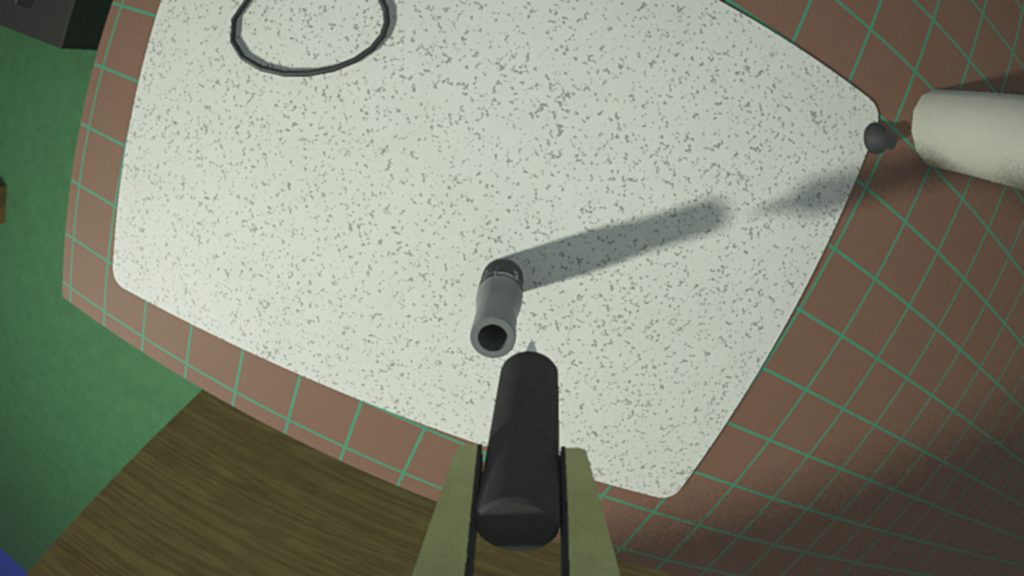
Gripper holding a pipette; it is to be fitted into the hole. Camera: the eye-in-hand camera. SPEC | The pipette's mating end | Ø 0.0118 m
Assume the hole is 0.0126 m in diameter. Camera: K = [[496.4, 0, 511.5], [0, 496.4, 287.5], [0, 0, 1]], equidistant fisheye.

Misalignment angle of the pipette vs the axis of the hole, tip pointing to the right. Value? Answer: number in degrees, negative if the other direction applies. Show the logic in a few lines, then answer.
Tip at (531, 344)
50 mm back along its center line: (525, 420)
If it were straight, that would be at (532, 412)
The difference has a component of 5.4 px to the left
At about 3.17 px/mm, that's 5.4 / 3.17 = 1.7 mm
Its back end leans asin(1.7 / 50) = 2° that way, so its tip points to the right
So: 2

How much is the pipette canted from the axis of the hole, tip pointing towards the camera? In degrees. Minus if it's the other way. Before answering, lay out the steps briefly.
Tip at (531, 344)
50 mm back along its center line: (525, 420)
If it were straight, that would be at (532, 412)
The difference has a component of 8.3 px further from the camera
At about 2.61 px/mm, that's 8.3 / 2.61 = 3.2 mm
Its back end leans asin(3.2 / 50) = 4° that way, so its tip points nearer to the camera
So: 4

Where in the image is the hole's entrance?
(492, 338)

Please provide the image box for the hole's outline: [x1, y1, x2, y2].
[477, 324, 507, 351]

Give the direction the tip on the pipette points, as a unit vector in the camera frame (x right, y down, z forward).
[0.07, -0.38, 0.92]

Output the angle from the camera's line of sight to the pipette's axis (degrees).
29 deg

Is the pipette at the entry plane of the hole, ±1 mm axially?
no

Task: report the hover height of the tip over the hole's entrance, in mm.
5.2 mm

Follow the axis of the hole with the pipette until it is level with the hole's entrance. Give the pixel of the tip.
(531, 338)

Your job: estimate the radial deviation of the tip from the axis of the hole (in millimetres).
16.1 mm
